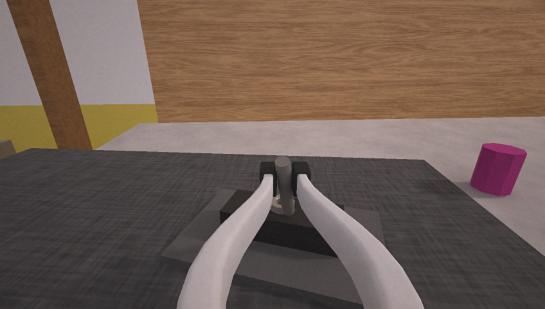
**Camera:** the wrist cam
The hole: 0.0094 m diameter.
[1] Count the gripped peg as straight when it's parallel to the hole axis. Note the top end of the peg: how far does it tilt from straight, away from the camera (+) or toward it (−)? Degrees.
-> -20°

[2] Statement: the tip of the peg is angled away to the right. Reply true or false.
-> true

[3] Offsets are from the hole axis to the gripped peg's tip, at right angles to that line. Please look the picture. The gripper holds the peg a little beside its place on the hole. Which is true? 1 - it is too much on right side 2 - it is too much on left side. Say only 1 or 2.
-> 1

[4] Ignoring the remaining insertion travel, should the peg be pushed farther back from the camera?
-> Yes.
